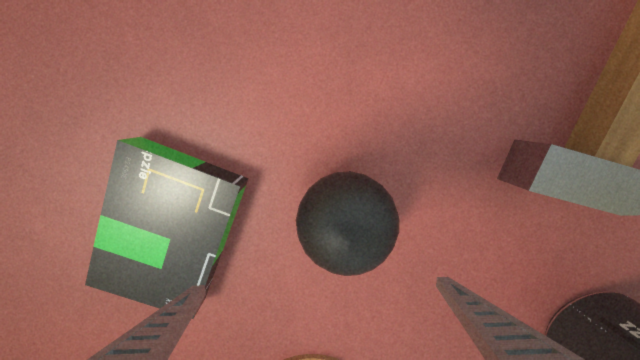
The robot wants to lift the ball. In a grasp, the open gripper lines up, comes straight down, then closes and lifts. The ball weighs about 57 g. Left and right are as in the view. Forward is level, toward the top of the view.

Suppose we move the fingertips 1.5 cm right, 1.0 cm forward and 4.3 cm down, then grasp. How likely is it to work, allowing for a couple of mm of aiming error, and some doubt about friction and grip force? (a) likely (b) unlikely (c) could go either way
a
